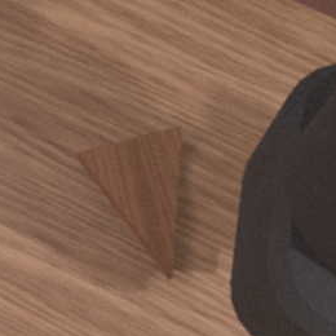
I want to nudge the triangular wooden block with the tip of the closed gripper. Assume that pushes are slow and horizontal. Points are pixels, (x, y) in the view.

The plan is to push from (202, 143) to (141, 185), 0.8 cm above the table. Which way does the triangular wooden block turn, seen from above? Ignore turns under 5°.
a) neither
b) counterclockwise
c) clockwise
b
